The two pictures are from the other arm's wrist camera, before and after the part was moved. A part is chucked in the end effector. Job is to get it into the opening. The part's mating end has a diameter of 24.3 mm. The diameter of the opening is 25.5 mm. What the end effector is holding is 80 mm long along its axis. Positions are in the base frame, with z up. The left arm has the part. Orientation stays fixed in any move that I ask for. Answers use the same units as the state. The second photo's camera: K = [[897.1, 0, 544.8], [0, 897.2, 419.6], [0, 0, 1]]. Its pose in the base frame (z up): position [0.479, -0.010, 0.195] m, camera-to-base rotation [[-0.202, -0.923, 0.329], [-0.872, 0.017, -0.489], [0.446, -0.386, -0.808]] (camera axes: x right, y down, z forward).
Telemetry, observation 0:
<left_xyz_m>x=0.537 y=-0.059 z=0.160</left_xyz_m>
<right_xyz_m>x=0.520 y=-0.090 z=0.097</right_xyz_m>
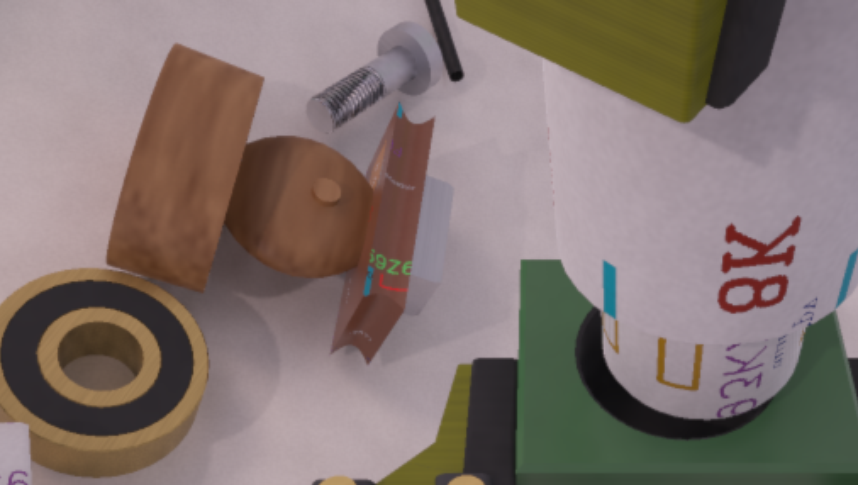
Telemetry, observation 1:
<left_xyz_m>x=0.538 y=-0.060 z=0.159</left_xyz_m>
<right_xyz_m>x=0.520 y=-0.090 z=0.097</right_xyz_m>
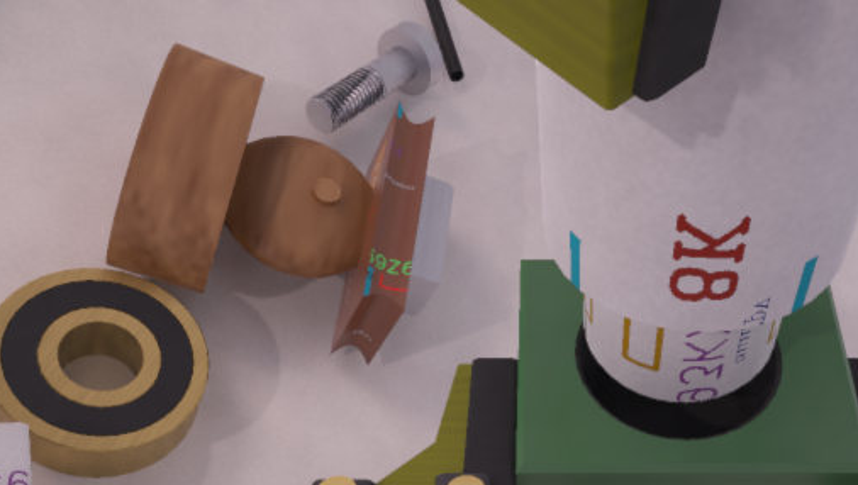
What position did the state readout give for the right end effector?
x=0.520 y=-0.090 z=0.097
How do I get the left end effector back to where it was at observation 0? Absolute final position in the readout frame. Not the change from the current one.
x=0.537 y=-0.059 z=0.160
